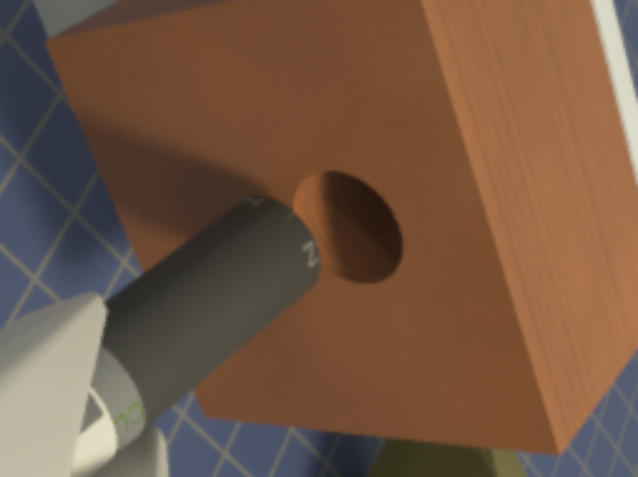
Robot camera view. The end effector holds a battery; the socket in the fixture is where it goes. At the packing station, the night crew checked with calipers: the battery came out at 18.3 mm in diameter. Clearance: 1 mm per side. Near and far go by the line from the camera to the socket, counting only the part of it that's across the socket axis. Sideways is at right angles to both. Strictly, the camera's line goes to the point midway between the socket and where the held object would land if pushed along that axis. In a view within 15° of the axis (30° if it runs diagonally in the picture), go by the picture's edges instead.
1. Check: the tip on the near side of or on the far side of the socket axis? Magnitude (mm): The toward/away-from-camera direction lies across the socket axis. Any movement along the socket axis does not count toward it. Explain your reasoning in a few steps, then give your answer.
Tip at (276, 243), socket at (346, 228)
Gap along the axis ≈ 2.6 mm
Pushed straight in, it lands at (285, 236)
Its miss has a component of 50.8 px to the far side
Scale that way ≈ 4.29 px/mm
Offset = 50.8 / 4.29 = 11.8 mm
Answer: 11.8 mm to the far side
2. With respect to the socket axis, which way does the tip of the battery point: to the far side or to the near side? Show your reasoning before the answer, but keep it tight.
Tip at (276, 243)
30 mm back along its center line: (154, 340)
If it were straight, that would be at (161, 341)
The difference has a component of 5.0 px to the far side
At about 3.83 px/mm, that's 5.0 / 3.83 = 1.3 mm
Its tail end leans asin(1.3 / 30) = 2° that way, so its tip points to the near side
Answer: near side
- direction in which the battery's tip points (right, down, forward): [0.63, -0.50, 0.59]
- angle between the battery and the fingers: 43 deg
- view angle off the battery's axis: 51 deg
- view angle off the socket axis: 45 deg
